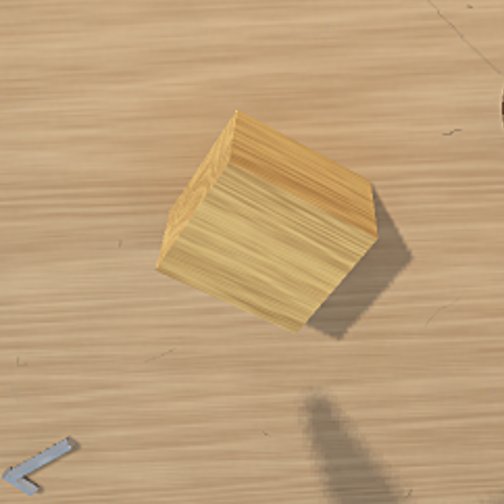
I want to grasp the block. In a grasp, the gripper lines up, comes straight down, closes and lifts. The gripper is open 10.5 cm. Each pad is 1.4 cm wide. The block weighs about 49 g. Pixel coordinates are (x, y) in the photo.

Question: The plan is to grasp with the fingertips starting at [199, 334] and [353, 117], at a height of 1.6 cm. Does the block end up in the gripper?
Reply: Yes
